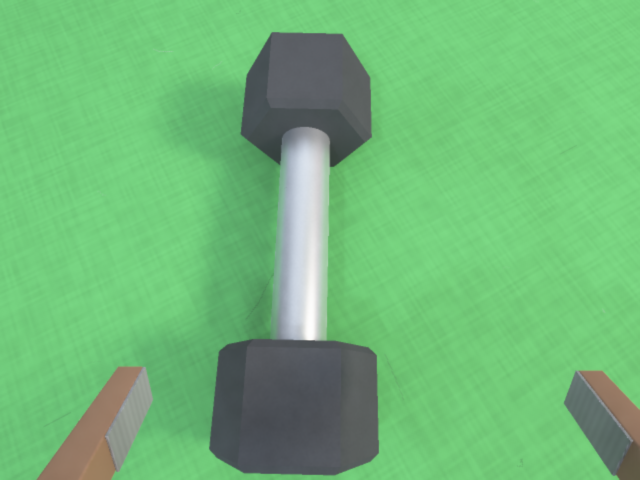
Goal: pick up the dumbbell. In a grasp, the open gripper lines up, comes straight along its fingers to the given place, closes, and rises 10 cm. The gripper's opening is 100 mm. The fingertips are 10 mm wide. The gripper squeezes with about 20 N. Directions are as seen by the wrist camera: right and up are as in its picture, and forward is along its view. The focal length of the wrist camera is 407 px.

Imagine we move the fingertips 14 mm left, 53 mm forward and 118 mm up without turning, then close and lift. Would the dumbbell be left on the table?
Yes

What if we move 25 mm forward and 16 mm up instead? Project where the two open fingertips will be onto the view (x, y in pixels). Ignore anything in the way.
(185, 301) and (517, 304)

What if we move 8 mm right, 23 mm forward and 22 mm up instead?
(207, 280) and (548, 283)
